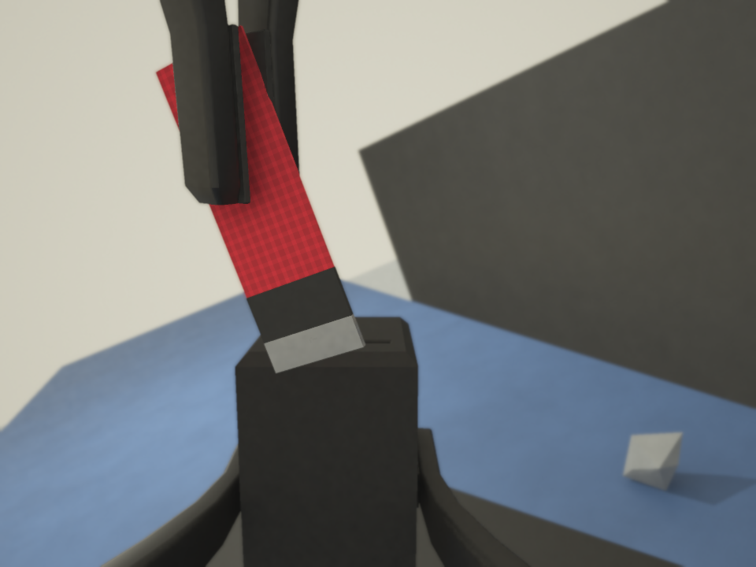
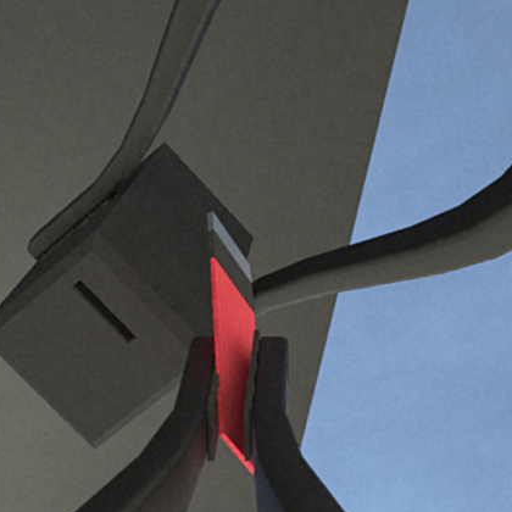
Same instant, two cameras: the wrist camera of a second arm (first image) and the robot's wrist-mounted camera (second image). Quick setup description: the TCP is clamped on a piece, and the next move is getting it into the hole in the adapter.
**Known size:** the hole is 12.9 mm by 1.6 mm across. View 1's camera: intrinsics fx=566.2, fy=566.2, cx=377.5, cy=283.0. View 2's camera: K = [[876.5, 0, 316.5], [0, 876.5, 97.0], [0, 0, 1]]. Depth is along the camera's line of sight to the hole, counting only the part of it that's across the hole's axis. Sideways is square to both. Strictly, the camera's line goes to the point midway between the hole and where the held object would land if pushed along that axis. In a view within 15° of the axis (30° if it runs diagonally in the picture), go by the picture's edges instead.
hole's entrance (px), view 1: (351, 341)
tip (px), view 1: (319, 359)
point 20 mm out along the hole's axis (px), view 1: (350, 222)
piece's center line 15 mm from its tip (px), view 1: (274, 243)
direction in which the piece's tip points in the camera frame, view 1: [0.35, 0.93, 0.10]
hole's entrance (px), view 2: (104, 311)
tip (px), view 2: (228, 239)
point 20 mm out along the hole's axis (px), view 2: (62, 380)
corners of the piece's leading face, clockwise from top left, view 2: (207, 213), (212, 210), (249, 265), (244, 267)
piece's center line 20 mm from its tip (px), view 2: (236, 339)
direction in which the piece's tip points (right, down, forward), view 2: [-0.14, -0.52, 0.84]
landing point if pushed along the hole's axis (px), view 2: (233, 227)
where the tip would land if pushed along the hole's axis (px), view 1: (320, 398)
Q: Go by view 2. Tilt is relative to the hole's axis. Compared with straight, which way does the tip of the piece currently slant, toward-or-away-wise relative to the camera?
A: Toward the camera
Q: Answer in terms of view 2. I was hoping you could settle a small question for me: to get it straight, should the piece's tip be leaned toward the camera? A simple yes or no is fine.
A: No
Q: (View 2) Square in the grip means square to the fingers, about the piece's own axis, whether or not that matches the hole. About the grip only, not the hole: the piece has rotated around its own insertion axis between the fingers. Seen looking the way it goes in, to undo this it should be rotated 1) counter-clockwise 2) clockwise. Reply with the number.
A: 2
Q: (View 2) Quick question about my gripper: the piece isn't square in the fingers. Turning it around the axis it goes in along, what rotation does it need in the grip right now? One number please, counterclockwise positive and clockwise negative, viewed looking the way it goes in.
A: -25°
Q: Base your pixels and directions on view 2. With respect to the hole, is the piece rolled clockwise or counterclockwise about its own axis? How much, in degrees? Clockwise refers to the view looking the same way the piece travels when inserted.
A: 16 degrees clockwise
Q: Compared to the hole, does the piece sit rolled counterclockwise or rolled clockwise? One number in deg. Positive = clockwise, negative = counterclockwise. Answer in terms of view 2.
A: 16
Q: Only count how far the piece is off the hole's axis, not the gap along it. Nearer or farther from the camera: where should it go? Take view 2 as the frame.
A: farther
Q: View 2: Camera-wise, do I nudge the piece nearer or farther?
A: farther
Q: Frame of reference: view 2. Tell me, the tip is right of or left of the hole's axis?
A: right
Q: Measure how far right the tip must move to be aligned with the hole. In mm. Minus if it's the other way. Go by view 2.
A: -12.2
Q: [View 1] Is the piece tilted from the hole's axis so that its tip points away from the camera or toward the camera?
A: toward
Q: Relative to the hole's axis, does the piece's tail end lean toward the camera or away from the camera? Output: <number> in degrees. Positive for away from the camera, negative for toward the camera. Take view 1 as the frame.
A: 5
